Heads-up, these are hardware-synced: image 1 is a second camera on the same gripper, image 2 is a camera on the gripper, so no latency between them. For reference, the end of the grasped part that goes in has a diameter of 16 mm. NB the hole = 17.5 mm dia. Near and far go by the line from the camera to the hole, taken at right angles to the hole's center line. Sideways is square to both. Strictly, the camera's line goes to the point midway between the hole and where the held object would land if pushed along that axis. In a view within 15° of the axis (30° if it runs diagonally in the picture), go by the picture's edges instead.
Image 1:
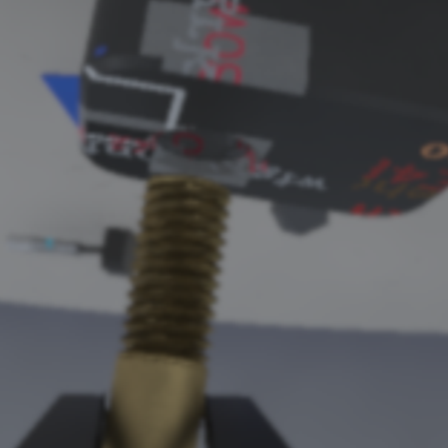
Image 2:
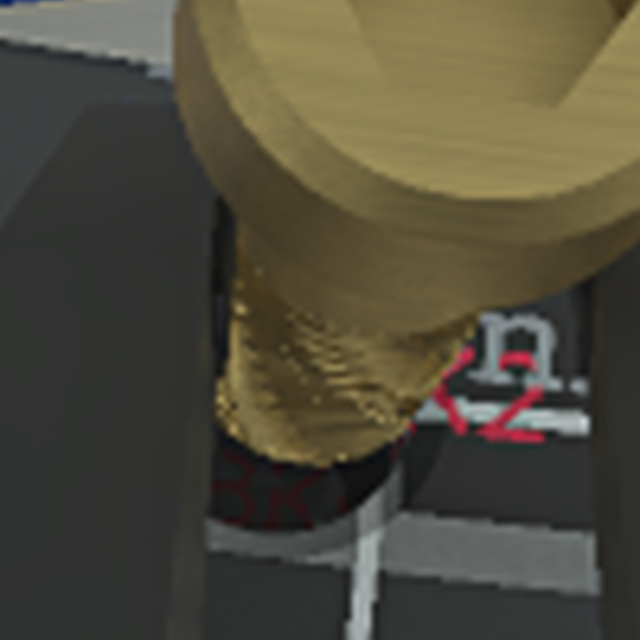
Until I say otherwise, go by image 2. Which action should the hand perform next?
Move the grasped part 0.8 mm to the left and 2.0 mm toward the viewer. Then slide it straight in.
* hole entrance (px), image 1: (201, 153)
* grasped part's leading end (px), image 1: (188, 188)
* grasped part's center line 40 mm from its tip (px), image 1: (154, 415)
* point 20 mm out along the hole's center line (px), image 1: (187, 262)
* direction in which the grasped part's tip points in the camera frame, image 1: [0.15, -0.92, 0.35]
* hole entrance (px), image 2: (275, 394)
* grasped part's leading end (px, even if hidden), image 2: (309, 345)
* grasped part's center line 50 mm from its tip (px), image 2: (433, 78)
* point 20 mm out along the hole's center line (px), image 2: (309, 310)
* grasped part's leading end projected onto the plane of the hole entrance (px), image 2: (299, 370)
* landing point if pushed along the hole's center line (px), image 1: (192, 155)
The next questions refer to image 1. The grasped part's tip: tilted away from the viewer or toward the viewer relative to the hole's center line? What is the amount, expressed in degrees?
0 deg
